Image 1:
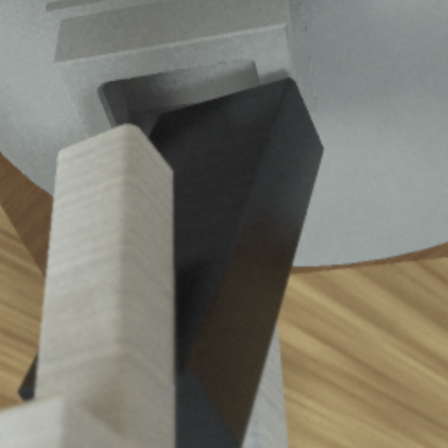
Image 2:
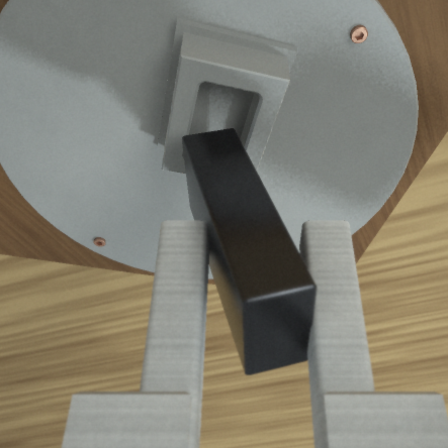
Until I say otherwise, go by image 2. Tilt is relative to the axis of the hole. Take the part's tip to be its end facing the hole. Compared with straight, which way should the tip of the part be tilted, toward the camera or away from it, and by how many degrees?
Toward the camera, 9°
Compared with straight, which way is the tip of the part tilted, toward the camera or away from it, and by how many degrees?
Away from the camera, 9°
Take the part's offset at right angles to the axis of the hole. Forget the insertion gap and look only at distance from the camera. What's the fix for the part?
Move it toward the camera.
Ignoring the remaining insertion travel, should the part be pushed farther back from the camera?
No.
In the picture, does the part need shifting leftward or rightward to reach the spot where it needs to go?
It needs shifting rightward.
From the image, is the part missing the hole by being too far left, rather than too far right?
Yes
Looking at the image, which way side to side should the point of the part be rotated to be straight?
Right
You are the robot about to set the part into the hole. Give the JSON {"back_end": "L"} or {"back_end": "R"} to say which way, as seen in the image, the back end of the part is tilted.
{"back_end": "R"}
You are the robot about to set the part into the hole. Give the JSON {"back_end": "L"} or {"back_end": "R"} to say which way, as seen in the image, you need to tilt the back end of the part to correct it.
{"back_end": "L"}
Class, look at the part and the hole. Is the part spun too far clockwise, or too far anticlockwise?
anticlockwise
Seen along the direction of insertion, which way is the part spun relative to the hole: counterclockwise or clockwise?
It's spun counterclockwise.
